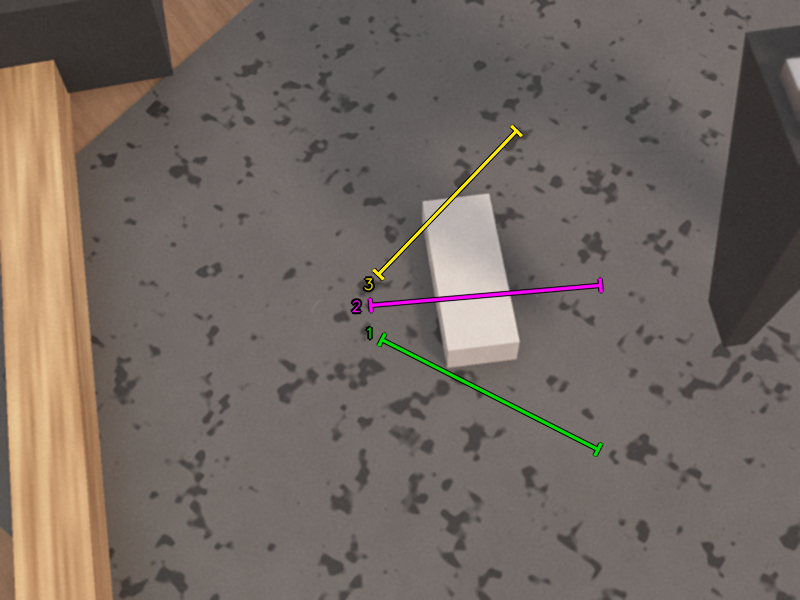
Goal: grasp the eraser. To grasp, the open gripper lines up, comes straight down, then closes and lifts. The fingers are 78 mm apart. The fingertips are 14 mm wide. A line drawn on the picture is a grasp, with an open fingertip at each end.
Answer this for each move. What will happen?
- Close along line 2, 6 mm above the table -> It's held firmly, and lifts cleanly.
